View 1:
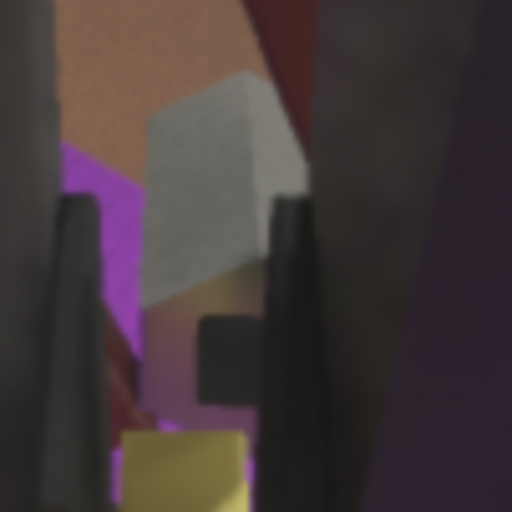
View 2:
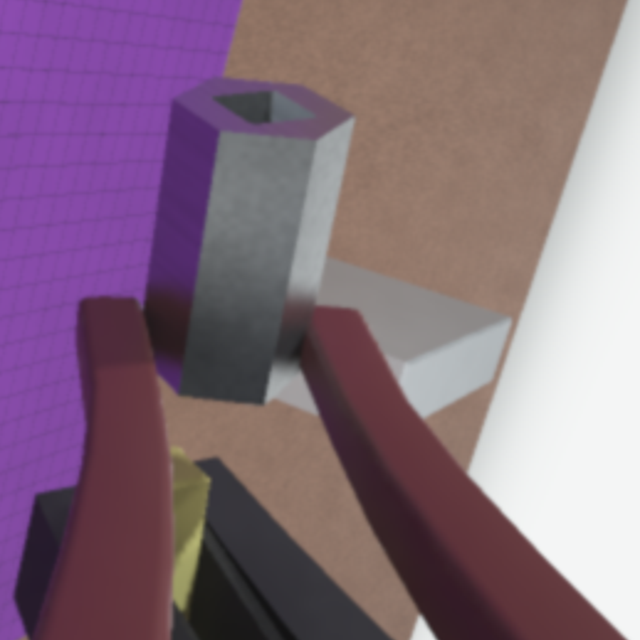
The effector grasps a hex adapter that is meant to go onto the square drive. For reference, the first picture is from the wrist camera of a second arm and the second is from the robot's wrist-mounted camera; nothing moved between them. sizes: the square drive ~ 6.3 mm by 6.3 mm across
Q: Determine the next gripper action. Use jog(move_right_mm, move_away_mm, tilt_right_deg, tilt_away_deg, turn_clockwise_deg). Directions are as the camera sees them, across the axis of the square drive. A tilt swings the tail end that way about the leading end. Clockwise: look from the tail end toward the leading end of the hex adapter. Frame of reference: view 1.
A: jog(-4.1, 0.0, 0, 2, 1)
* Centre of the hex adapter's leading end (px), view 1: (253, 362)
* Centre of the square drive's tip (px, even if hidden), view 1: (183, 473)
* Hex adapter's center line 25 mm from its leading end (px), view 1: (241, 171)
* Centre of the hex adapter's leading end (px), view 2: (218, 364)
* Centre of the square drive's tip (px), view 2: (167, 465)
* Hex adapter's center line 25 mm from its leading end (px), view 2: (260, 120)
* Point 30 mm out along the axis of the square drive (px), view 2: (204, 182)
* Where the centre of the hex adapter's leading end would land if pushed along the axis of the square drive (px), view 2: (204, 459)
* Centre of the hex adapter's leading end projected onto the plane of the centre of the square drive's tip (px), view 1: (259, 471)
